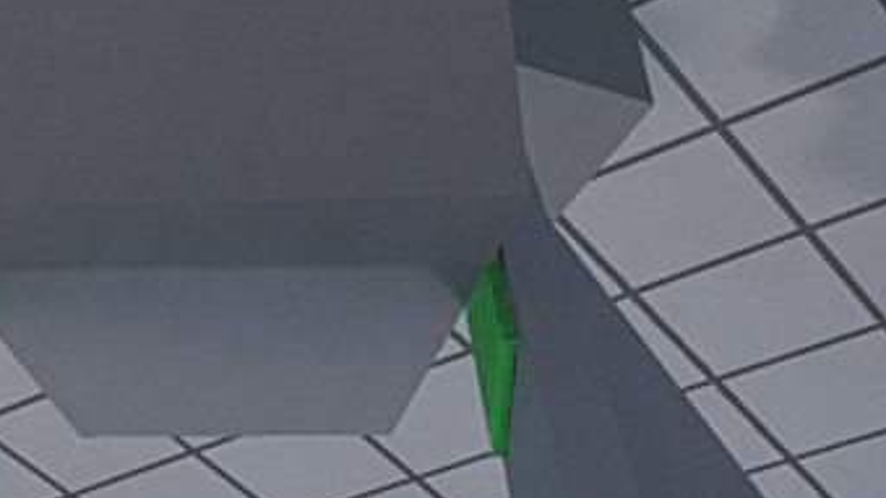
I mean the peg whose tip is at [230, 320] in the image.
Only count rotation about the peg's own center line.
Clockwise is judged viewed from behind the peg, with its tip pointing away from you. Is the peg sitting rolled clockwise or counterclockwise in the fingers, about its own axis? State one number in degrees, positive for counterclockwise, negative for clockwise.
1.7

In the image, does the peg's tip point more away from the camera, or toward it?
Away

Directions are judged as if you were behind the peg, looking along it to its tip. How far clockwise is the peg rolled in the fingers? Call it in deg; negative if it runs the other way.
-1.7
